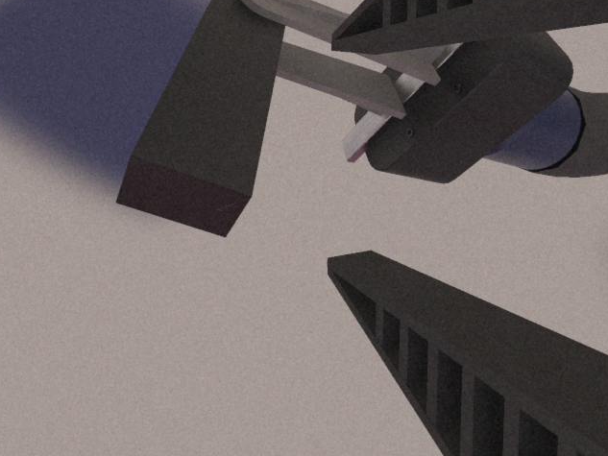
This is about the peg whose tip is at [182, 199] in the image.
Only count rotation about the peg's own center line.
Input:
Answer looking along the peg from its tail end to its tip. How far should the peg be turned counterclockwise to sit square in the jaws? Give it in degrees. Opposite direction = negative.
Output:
5
